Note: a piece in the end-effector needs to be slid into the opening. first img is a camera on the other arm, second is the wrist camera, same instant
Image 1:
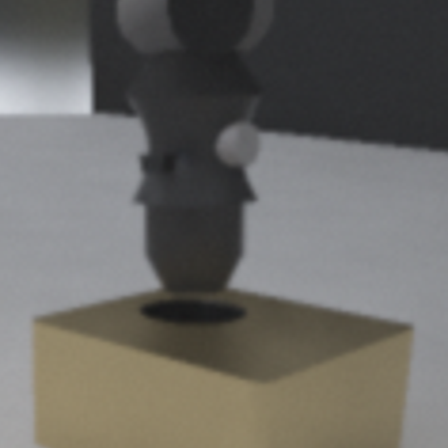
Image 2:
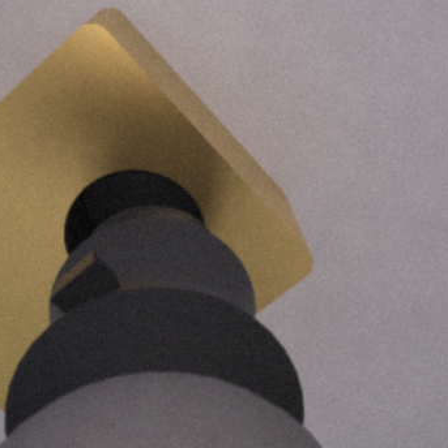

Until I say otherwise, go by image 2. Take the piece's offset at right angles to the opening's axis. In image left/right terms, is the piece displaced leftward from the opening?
No
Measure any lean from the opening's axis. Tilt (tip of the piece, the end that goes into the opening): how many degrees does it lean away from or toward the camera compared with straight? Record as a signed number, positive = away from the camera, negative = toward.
2°
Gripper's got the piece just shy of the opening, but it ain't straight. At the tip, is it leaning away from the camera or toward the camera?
Away
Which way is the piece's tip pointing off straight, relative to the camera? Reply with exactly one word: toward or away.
away
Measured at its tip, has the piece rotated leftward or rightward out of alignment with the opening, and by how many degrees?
Leftward, 3°
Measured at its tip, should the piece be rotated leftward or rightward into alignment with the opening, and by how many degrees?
Rightward, 3°
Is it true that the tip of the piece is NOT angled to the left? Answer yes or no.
no
